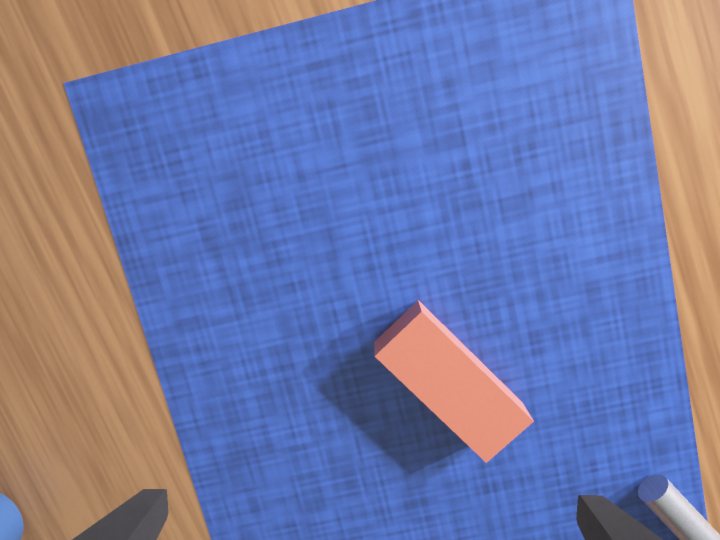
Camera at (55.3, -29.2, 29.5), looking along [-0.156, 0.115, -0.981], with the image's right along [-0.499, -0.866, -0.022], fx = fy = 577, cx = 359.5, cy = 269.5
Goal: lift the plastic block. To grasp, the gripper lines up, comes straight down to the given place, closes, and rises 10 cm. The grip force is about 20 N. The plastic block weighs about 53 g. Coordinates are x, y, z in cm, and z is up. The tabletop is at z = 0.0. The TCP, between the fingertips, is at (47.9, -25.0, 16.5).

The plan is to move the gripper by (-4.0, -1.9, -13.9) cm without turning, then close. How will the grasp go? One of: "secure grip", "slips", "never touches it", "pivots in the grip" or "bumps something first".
never touches it

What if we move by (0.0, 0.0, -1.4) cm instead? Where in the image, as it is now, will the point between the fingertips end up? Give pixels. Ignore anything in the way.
(371, 474)

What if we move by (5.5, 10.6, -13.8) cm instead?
(128, 343)

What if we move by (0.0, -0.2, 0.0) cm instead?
(376, 501)

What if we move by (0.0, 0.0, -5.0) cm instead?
(371, 415)

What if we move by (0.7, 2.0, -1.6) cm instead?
(297, 482)
